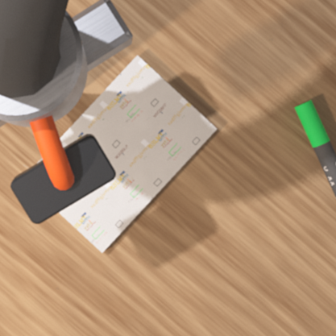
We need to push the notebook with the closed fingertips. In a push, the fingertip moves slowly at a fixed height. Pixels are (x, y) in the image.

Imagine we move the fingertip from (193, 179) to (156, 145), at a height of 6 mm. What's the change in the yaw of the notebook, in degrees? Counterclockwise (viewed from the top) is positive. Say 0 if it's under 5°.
17
